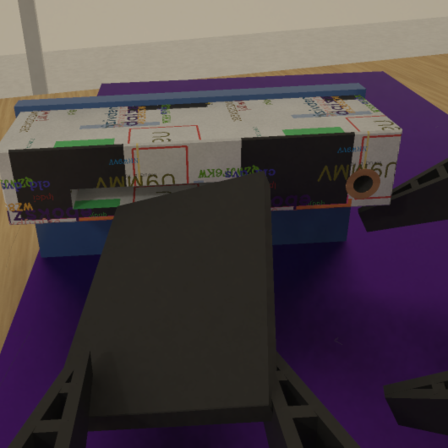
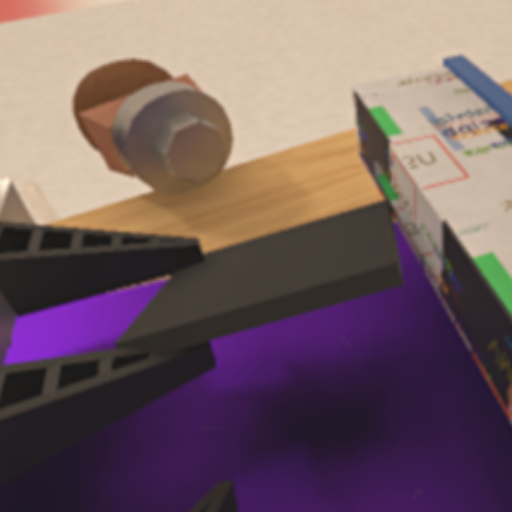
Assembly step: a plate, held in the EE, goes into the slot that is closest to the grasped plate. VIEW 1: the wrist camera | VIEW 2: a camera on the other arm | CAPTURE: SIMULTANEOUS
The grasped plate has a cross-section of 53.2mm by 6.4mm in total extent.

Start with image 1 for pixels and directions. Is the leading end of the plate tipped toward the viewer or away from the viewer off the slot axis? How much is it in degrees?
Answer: 11.1° toward

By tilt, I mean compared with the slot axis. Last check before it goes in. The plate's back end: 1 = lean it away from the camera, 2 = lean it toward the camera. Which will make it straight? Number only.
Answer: 2

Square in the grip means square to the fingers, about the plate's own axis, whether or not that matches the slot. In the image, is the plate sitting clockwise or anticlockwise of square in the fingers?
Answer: anticlockwise

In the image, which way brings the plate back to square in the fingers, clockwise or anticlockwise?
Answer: clockwise

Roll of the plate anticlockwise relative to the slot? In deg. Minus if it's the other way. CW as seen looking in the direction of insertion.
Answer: 21.3

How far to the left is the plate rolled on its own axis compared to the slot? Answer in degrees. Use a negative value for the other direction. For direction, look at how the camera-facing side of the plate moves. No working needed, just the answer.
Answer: 21.3

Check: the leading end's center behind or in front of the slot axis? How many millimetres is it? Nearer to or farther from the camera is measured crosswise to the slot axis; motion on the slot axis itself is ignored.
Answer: 2.7 mm in front

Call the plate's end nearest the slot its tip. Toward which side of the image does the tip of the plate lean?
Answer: Right
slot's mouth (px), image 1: (149, 195)
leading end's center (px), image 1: (190, 195)
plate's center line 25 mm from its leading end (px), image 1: (181, 252)
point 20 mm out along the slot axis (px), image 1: (149, 227)
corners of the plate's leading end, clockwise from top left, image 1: (117, 205), (263, 170), (270, 185), (125, 218)
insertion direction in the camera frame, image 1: [-0.03, -0.41, 0.91]
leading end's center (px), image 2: (394, 234)
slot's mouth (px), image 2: (401, 210)
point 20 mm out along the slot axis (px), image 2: (340, 225)
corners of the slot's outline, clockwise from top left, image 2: (373, 156), (434, 255), (434, 276), (375, 175)
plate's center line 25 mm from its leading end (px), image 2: (312, 258)
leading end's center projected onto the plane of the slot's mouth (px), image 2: (416, 228)
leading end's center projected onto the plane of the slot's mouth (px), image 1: (188, 185)

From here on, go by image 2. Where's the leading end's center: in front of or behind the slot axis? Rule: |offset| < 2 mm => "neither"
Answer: in front
